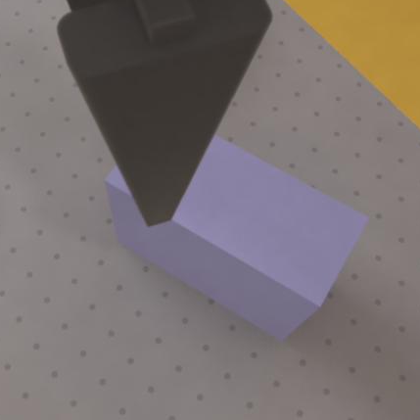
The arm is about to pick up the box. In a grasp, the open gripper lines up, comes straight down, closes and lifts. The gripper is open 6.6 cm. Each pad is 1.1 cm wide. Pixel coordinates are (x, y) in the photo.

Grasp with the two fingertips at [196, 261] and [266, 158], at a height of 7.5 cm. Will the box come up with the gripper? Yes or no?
Yes
